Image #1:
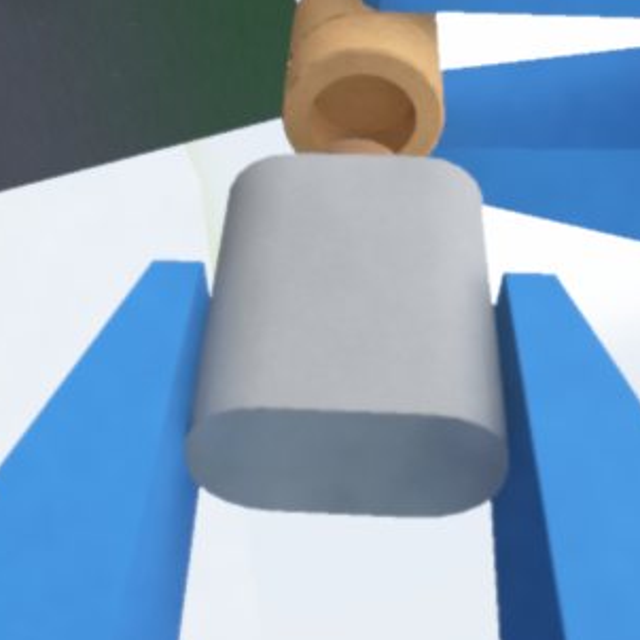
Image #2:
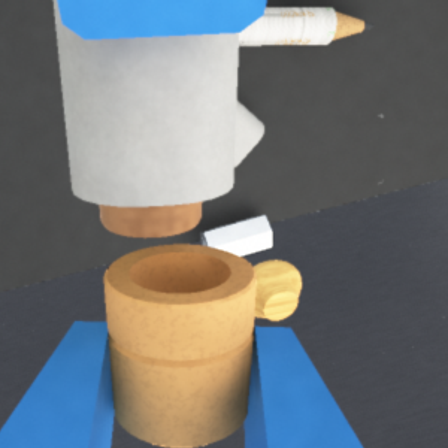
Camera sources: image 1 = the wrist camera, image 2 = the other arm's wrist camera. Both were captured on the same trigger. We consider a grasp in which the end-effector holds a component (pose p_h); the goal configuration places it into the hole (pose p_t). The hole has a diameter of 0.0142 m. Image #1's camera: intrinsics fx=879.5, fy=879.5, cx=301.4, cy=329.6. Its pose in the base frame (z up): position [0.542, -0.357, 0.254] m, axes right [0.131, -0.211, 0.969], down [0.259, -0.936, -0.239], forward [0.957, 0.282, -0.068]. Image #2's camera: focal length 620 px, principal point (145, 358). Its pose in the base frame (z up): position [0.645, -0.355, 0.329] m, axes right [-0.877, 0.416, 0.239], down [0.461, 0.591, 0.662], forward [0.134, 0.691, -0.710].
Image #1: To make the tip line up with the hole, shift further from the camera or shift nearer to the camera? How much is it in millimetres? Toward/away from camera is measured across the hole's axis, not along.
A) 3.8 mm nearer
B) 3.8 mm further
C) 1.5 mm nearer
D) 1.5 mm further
A
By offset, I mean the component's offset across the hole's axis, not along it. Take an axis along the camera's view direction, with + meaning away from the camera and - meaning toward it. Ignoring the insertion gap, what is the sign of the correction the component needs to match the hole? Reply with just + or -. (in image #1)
-
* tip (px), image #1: (355, 179)
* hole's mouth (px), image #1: (362, 121)
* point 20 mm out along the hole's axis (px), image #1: (358, 224)
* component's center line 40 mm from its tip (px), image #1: (345, 439)
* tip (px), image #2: (151, 220)
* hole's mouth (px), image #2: (179, 271)
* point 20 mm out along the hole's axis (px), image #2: (178, 121)
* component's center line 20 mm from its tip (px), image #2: (145, 55)
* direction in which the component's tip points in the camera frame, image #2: [0.04, 0.85, 0.53]
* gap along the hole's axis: 7.3 mm
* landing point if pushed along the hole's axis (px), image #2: (152, 270)
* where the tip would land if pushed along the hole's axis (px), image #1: (356, 144)
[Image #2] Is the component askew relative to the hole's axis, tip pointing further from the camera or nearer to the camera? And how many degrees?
0°
